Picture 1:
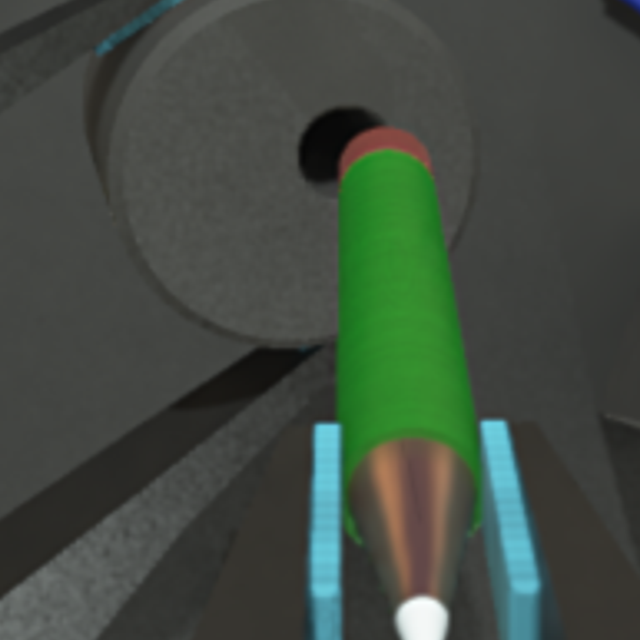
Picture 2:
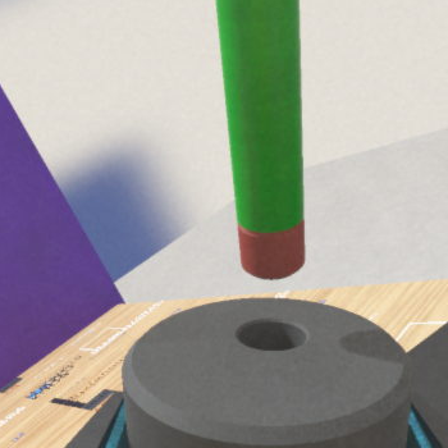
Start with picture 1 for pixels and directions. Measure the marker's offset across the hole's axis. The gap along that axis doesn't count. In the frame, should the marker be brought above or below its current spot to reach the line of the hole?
Below
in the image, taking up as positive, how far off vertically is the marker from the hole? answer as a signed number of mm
+1 mm
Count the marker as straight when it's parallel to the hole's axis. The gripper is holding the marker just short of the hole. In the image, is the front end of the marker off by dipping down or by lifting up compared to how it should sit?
up
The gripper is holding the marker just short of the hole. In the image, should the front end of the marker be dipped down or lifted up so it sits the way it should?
down
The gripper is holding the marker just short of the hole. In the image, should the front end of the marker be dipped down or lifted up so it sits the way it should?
down
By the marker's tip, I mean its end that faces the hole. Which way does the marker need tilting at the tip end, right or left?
Left
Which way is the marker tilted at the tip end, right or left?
Right
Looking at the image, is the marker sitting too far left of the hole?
No
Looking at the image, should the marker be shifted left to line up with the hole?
Yes
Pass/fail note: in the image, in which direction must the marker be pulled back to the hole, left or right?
Left
